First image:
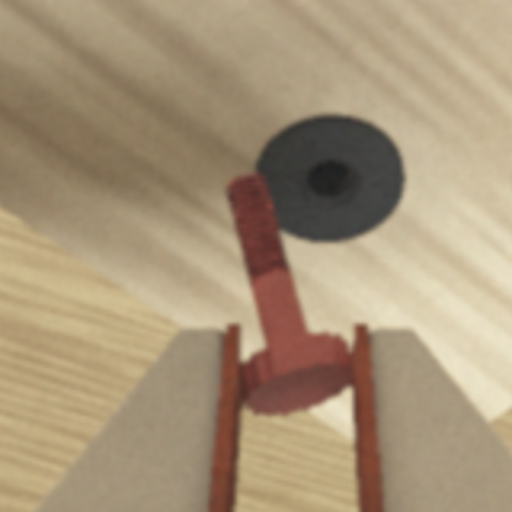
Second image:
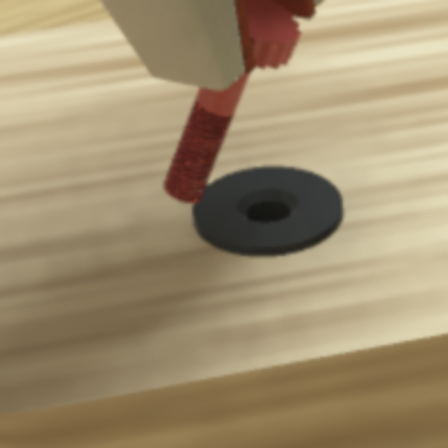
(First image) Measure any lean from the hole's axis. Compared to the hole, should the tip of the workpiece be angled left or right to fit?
Right.
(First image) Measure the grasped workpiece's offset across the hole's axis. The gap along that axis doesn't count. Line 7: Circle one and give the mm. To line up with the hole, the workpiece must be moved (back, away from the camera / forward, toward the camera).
Back, away from the camera, 4.4 mm
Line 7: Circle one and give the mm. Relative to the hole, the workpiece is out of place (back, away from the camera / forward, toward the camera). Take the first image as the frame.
Forward, toward the camera, 4.4 mm
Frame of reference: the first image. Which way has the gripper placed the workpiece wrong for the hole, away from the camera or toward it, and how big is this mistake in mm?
Toward the camera, 4.4 mm.
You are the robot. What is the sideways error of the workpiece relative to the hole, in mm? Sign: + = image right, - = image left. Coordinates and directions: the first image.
-8.1 mm
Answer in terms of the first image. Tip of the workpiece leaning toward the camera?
Yes
